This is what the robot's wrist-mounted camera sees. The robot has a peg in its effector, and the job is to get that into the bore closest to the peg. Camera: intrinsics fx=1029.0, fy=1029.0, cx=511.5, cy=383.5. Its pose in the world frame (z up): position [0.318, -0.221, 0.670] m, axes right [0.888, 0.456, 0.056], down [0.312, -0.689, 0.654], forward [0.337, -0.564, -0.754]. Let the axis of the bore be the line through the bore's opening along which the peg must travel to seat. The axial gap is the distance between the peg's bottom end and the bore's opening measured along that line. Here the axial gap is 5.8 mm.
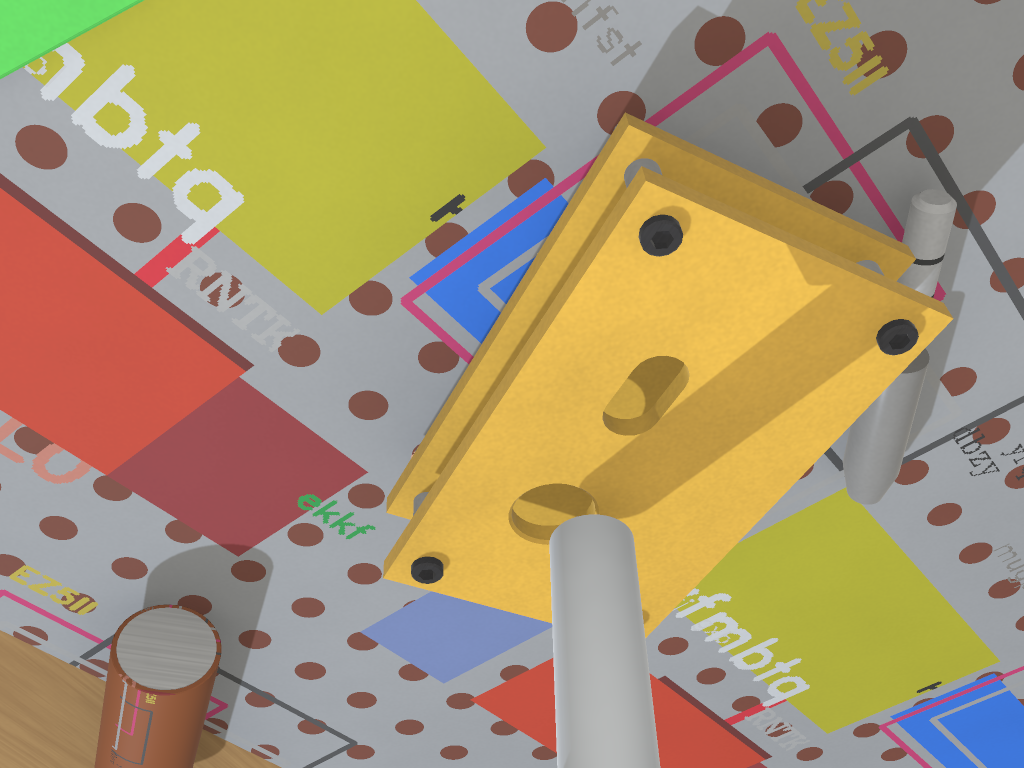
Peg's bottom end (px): [591, 542]
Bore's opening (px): [553, 515]
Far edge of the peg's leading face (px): [594, 569]
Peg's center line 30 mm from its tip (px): [605, 720]
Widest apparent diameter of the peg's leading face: 84 px
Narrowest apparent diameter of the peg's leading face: 55 px
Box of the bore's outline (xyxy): [512, 486, 595, 542]
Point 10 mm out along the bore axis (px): [559, 565]
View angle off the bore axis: 48.5°
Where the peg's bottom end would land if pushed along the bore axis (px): [587, 514]
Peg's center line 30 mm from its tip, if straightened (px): [617, 719]
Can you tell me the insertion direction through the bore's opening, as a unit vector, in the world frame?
[0.00, 0.00, -1.00]
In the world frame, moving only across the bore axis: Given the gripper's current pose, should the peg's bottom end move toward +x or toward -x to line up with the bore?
-x
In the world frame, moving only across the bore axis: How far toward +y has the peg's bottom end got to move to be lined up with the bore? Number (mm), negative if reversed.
-2
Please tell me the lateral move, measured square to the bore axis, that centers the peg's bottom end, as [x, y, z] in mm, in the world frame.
[-4.8, -2.3, 0.0]
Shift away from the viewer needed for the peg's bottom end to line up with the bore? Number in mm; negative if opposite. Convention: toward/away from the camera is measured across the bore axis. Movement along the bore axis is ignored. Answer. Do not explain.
-1
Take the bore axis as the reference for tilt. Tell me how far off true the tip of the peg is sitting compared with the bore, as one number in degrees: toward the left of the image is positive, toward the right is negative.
-3.2°
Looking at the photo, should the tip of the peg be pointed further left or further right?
It should be pointed further left.
